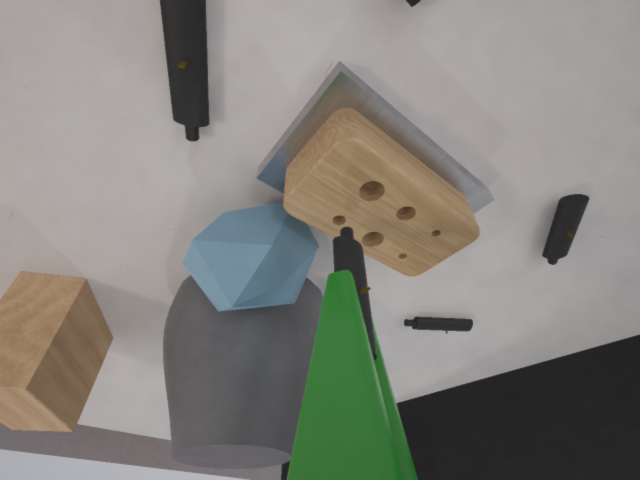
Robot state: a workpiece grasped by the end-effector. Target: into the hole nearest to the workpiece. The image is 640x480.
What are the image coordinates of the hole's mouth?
(339, 220)
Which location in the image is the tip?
(346, 231)
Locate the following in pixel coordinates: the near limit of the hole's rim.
(338, 215)
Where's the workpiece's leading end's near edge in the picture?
(346, 226)
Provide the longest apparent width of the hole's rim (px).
14 px
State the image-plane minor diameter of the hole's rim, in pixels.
10 px
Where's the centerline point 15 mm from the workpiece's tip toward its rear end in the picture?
(348, 255)
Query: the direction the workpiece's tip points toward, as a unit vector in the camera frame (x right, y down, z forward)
[-0.02, -0.73, 0.68]
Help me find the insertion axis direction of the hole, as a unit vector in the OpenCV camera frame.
[-0.02, -0.74, 0.67]
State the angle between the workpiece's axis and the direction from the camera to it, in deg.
46 degrees
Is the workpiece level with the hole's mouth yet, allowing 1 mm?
No
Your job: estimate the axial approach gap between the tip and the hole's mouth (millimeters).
8.0 mm
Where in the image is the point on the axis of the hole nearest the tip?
(340, 232)
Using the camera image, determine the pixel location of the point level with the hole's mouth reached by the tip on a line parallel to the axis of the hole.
(345, 219)
